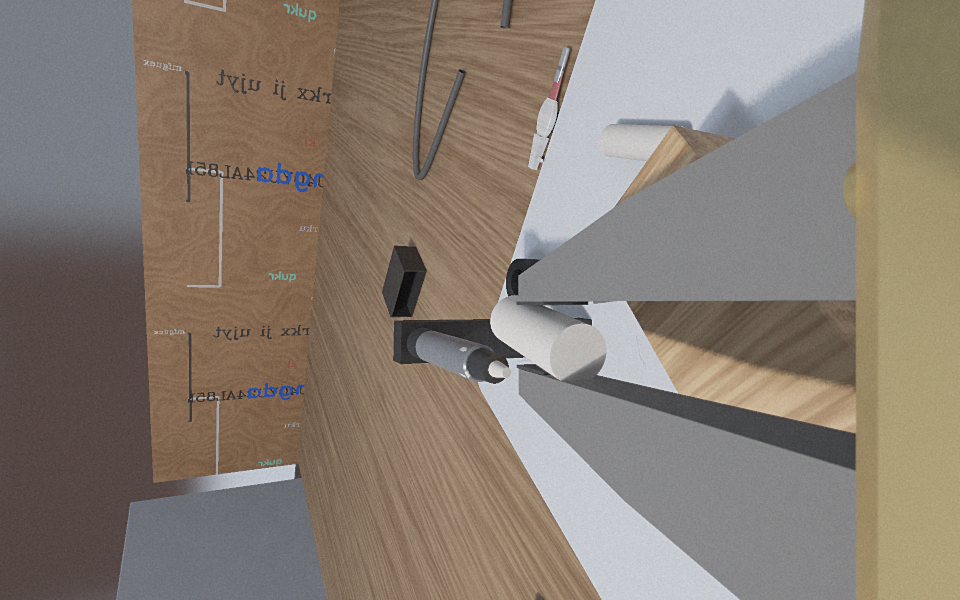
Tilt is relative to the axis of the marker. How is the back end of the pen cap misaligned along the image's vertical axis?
Tilted down
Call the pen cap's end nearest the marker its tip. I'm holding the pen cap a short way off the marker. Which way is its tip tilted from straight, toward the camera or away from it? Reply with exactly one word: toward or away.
away
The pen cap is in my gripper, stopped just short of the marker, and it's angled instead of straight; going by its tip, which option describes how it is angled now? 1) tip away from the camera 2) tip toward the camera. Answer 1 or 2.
1
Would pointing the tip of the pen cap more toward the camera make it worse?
No
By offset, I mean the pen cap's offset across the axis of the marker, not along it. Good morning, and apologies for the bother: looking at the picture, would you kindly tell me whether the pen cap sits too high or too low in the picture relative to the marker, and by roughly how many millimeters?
Too high, by 15.7 mm
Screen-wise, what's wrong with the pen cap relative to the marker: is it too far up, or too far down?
It's too far up on the screen.
